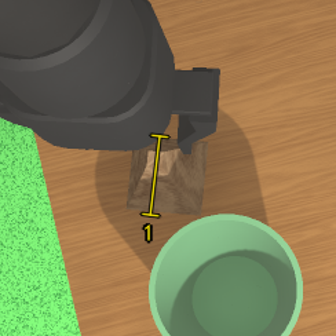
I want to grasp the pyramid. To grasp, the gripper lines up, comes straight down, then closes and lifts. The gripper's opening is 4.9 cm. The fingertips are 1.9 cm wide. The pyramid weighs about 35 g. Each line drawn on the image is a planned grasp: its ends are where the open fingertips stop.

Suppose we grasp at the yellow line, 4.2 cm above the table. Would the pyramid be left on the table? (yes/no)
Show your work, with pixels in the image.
Open fingertips: [150, 214] and [159, 136]
Way in: clear.
The fingers overlap it by 1.9 cm from their tips.
Width at the pads: 2.1 cm
Once gripped, the pads press on it about 20° from head-on.
Weight: about 35 g
Center of mass: [163, 170], 0.2 cm horizontally from the middle of where it's gripped
The pads can hold that.
Answer: no
